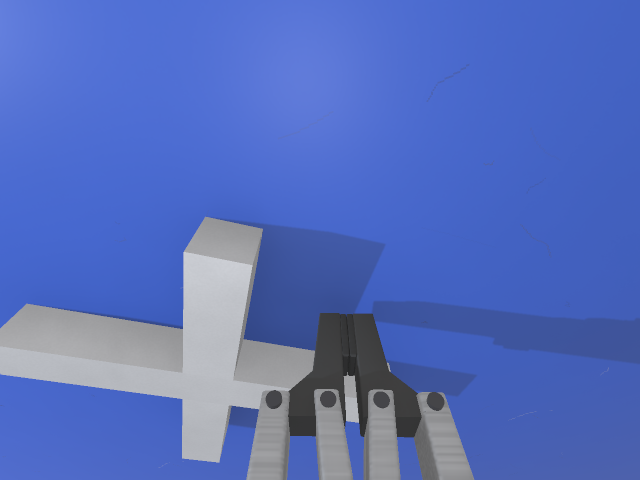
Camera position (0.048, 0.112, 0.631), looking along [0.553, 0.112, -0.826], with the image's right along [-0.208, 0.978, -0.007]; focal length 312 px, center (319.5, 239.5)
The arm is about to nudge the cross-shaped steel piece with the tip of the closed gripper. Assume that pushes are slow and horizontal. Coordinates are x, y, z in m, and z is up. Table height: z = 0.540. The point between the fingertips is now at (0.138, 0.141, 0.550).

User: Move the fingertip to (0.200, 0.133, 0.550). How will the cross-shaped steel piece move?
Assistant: It slides, and turns clockwise by about 25° (seen from above).
